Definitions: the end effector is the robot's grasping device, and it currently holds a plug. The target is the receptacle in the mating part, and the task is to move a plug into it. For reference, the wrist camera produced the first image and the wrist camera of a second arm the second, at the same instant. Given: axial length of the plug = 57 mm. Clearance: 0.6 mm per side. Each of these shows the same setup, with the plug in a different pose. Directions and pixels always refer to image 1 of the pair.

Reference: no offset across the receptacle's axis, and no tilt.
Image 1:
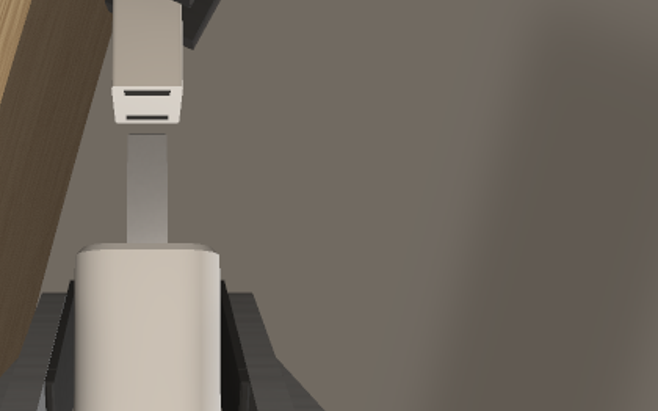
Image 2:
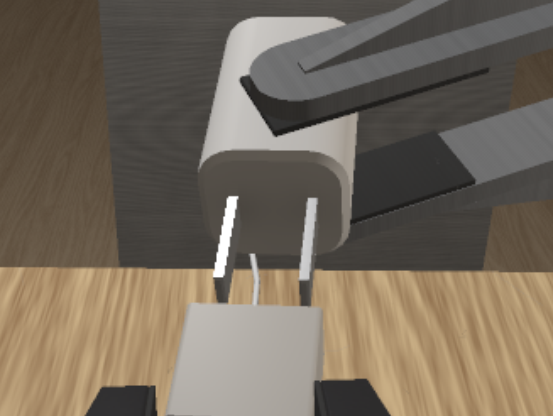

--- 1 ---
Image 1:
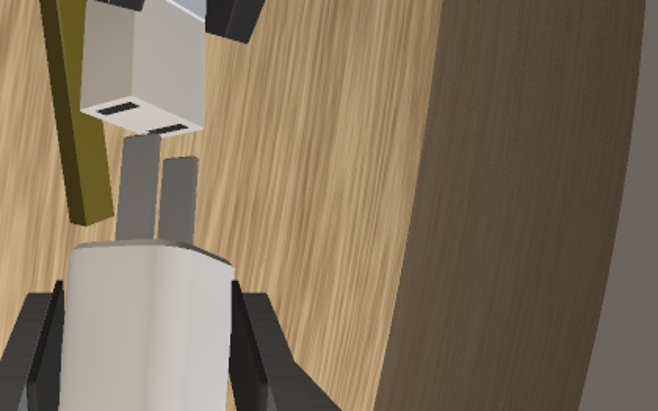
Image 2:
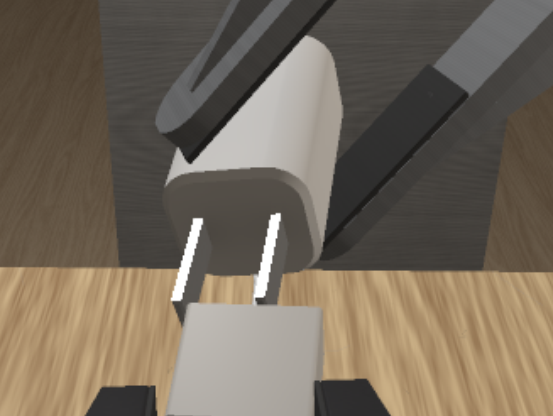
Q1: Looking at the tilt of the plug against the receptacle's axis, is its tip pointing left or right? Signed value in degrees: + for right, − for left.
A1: 2.5
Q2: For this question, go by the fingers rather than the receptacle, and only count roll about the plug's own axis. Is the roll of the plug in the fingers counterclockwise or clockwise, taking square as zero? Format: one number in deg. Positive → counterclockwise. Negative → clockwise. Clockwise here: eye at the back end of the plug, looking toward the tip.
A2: 31.7
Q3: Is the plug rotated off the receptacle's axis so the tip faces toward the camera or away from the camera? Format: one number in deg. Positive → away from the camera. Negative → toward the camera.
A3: 0.8
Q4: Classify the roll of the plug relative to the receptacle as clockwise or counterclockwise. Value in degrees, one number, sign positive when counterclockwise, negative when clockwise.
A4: -8.0
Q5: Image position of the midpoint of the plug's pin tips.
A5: (162, 146)

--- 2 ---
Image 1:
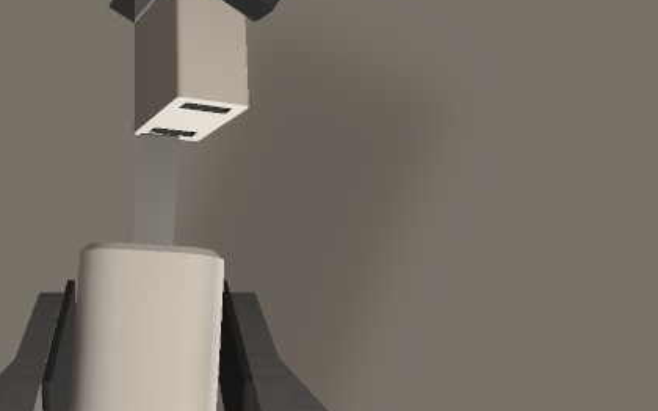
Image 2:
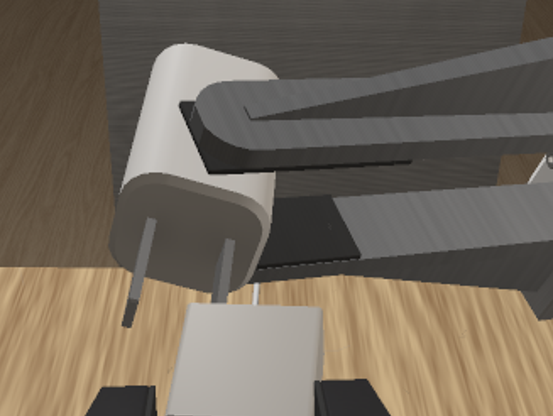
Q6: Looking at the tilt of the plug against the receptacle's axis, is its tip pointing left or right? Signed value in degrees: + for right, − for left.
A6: 3.5
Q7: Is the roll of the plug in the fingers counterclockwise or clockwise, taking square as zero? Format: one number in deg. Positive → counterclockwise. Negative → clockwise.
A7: 0.0
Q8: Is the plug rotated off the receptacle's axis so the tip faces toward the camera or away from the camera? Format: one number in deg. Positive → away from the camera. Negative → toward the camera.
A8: -1.0
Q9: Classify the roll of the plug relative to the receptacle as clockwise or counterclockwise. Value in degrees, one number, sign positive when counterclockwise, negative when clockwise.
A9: 20.3
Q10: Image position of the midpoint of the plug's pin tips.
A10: (159, 145)

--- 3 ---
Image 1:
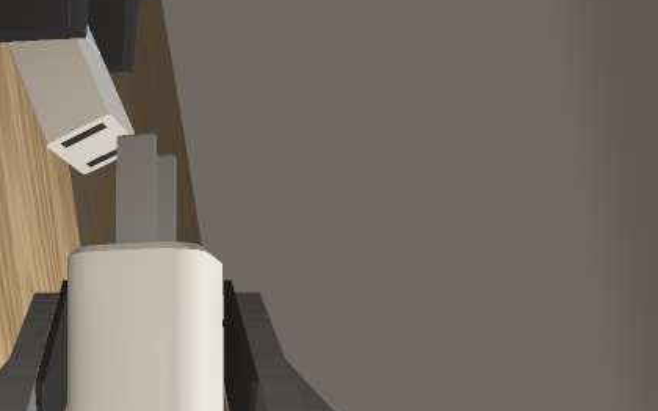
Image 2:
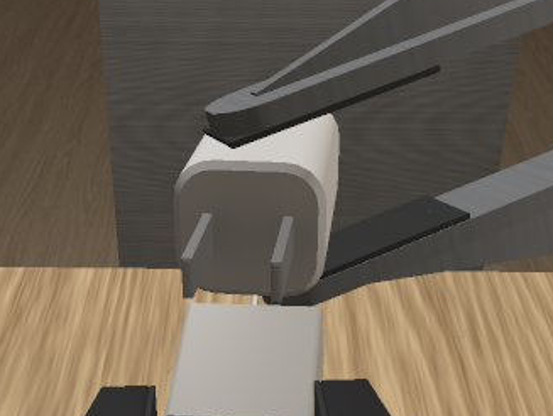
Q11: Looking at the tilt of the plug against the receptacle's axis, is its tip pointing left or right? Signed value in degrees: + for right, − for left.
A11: 22.1
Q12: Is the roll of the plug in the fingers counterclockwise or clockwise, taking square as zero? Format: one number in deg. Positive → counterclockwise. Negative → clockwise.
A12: 15.7
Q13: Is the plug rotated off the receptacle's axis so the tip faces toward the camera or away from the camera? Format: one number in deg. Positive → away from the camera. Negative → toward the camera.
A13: -3.6
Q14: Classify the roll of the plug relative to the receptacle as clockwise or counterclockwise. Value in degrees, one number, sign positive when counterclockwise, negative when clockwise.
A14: 1.3
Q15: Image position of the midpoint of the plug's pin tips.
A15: (147, 145)

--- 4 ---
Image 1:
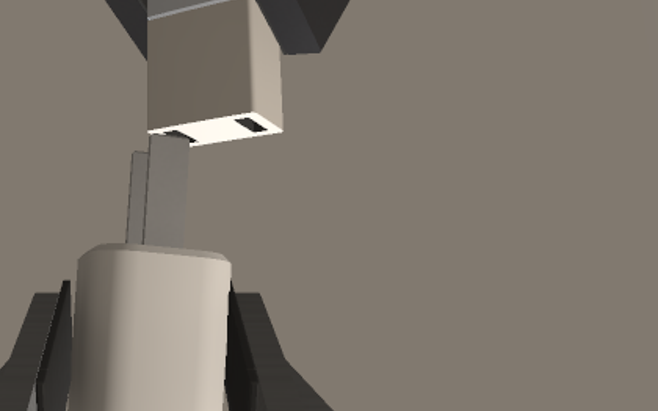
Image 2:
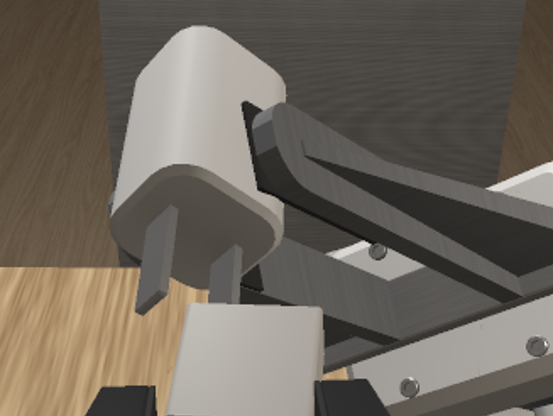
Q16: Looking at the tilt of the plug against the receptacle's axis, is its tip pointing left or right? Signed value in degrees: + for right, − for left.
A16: 3.8
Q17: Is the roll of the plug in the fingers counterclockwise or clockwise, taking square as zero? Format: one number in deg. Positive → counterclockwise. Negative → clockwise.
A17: -13.7
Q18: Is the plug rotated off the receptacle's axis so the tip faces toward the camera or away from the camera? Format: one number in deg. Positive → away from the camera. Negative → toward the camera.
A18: -2.0
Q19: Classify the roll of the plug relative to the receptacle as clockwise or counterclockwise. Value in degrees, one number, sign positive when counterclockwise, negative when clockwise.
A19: 44.1
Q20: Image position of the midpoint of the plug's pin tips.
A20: (159, 144)
